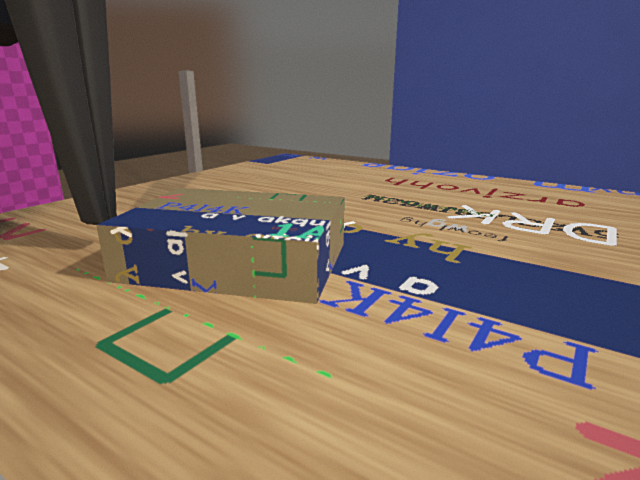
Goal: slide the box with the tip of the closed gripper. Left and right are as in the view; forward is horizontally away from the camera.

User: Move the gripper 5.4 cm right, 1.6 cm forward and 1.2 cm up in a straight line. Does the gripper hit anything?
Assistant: Yes.
